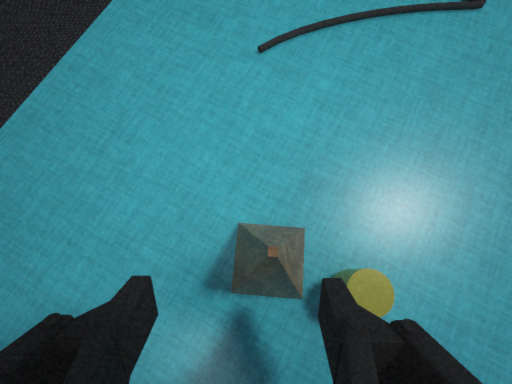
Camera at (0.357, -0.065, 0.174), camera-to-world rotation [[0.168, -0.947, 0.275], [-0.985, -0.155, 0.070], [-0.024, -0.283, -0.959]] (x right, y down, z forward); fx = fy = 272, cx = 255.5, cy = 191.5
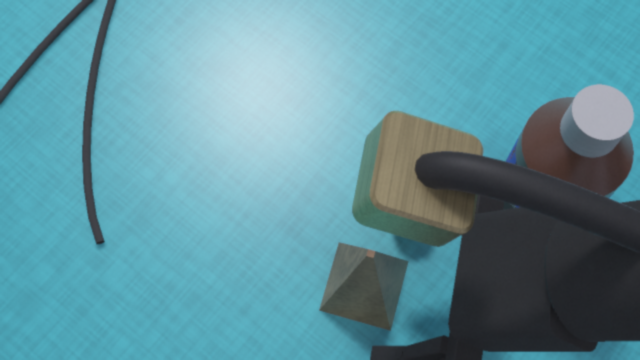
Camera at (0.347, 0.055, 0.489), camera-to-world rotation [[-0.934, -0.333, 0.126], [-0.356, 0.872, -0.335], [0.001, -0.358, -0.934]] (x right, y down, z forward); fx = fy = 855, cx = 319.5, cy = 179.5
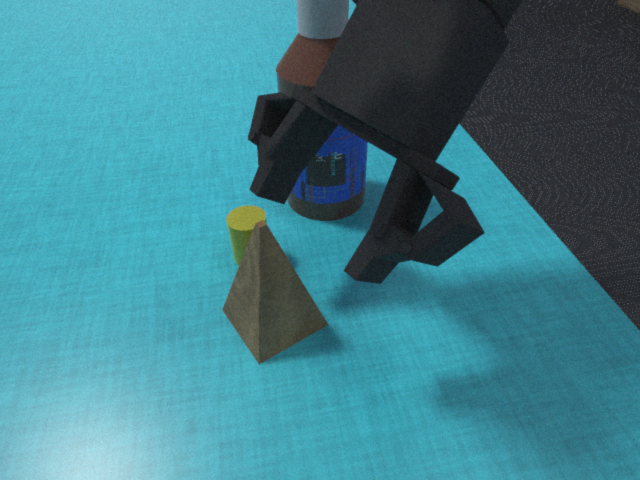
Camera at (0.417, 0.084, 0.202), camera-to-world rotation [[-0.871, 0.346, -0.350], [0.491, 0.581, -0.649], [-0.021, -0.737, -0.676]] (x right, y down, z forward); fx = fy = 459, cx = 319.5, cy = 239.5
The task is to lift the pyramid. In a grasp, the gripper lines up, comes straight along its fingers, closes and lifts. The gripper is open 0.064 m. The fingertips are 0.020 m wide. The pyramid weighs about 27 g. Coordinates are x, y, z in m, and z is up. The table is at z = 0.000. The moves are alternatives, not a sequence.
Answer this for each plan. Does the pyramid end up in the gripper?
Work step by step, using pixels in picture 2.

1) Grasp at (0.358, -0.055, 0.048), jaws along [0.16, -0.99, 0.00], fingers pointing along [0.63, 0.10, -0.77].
Open fingertips: (362, 350) and (384, 233)
Their height above the table: 0.048 m
Way in: clear.
The fingers overlap it by 0.009 m from their tips.
Width at the pads: 0.014 m
Once gripped, the pads press on it about 25° from head-on.
Weight: about 27 g
Center of mass: (365, 277)
The pads can hold that.
Answer: Yes.

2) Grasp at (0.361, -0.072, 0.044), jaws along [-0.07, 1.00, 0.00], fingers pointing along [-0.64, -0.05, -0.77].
Open fingertips: (361, 318) and (392, 207)
Their height above the table: 0.044 m
Way in: clear.
The fingers overlap it by 0.021 m from their tips.
Width at the pads: 0.020 m
Once gripped, the pads press on it about 15° from head-on.
Weight: about 27 g
Center of mass: (365, 277)
The pads can hold that.
Answer: Yes.

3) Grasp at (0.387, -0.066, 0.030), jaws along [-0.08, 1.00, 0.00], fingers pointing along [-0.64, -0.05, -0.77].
Open fingertips: (312, 317) and (343, 210)
Their height above the table: 0.030 m
Way in: clear.
Between the pads: nothing. They close 0.004 m short of it.
Answer: No.
